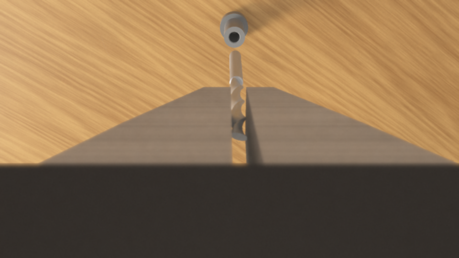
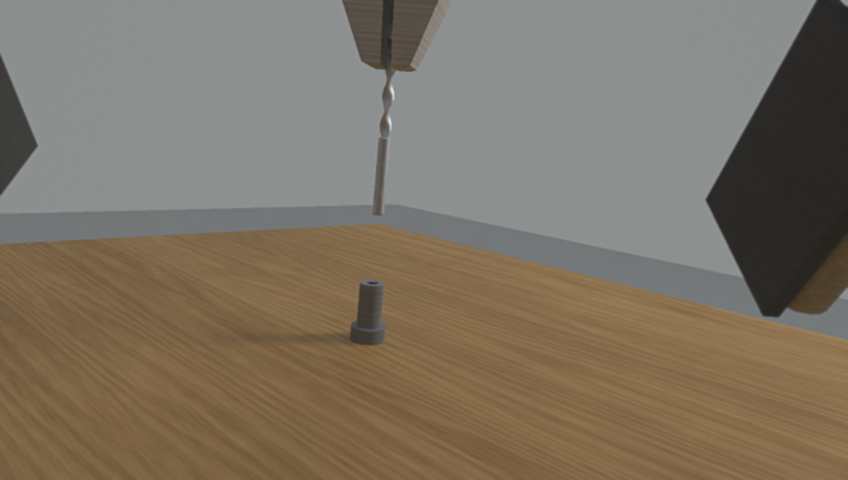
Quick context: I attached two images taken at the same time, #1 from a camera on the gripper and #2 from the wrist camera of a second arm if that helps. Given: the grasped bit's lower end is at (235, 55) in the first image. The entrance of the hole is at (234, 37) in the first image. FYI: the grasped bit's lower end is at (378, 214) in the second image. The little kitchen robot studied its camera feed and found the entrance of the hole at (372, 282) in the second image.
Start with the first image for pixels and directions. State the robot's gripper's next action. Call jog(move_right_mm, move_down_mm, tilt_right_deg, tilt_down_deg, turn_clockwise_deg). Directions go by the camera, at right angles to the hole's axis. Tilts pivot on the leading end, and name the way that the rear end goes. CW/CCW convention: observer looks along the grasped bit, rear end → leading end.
jog(0.0, -0.2, 0, 0, 0)
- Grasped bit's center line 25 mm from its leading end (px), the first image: (236, 80)
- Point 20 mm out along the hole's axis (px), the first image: (235, 51)
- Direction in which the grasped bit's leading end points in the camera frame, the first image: [0.00, -0.47, 0.88]
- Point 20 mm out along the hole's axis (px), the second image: (376, 228)
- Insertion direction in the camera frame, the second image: [-0.10, 0.98, 0.16]
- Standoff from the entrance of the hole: 24.9 mm
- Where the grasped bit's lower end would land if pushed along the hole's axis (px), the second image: (372, 282)
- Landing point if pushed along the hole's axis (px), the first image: (234, 37)
